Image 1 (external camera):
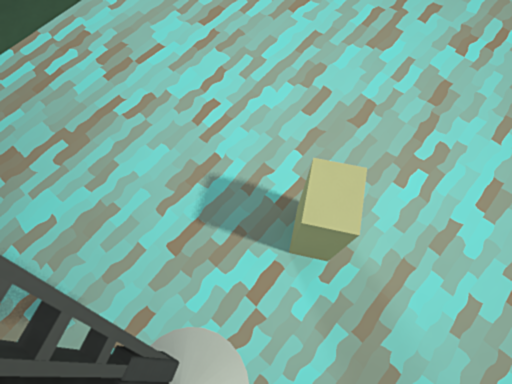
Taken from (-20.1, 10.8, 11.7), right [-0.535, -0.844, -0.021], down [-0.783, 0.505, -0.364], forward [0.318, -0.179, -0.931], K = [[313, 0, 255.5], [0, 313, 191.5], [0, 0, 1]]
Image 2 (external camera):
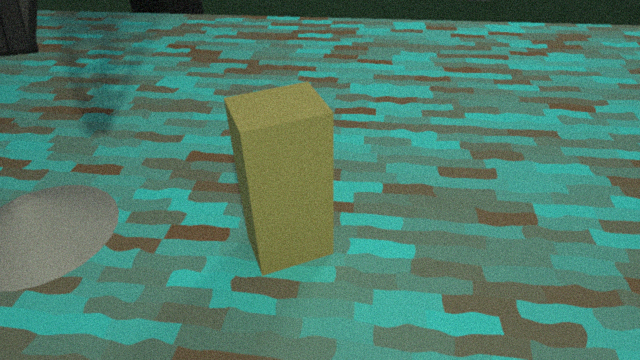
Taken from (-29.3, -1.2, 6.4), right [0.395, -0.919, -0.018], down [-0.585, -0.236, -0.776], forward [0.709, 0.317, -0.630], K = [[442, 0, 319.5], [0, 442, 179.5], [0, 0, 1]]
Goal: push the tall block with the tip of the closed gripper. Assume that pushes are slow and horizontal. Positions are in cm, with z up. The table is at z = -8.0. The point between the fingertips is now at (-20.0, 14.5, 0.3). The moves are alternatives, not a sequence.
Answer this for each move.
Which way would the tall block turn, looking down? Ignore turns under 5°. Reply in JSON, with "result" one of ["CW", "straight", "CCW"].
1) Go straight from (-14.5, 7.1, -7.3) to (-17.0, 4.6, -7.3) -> {"result": "CW"}
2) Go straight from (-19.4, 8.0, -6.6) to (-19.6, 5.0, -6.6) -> {"result": "CCW"}
